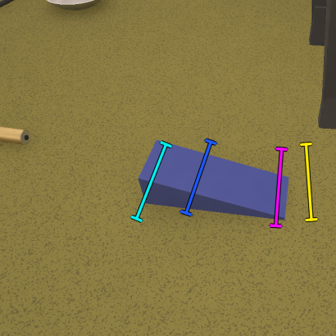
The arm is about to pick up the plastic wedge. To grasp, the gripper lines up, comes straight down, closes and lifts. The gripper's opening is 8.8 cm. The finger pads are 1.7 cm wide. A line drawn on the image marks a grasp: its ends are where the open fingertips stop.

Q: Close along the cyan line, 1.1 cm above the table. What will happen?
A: It's held firmly, and lifts cleanly.
